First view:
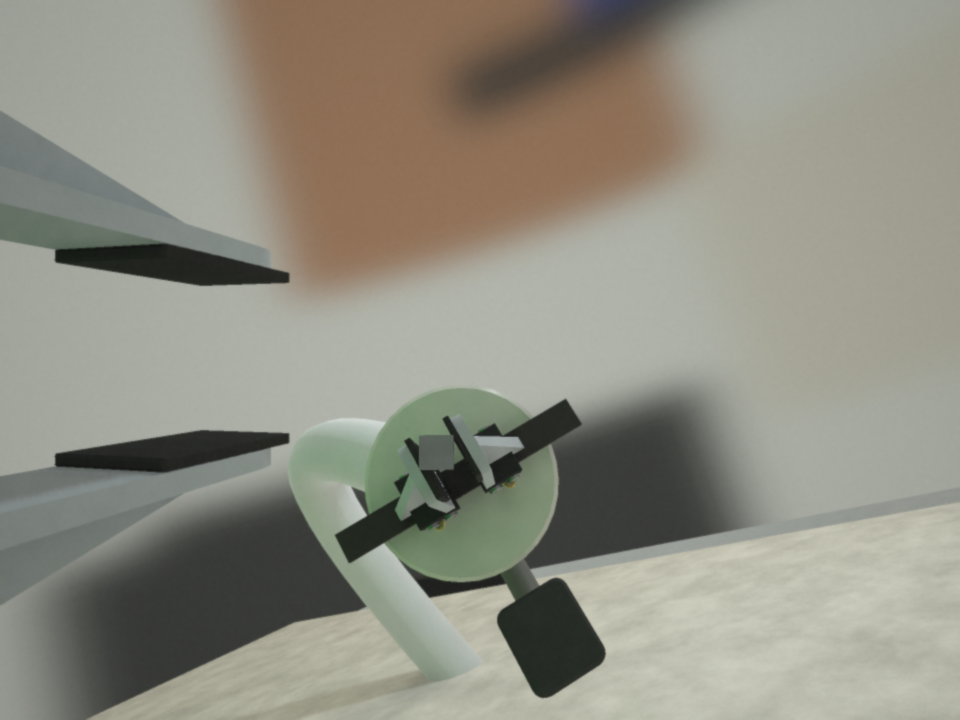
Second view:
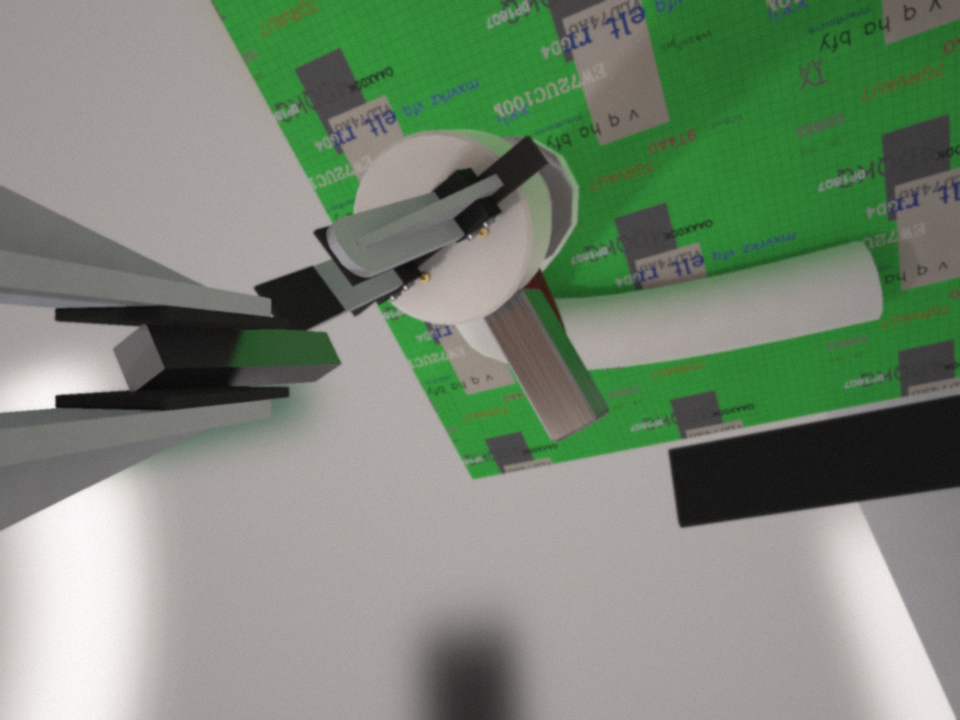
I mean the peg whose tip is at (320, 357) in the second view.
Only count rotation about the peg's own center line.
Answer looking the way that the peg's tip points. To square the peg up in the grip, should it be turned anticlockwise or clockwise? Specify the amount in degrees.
29 deg clockwise
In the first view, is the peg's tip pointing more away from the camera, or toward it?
toward
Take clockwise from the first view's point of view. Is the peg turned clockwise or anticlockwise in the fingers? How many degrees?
29 deg clockwise
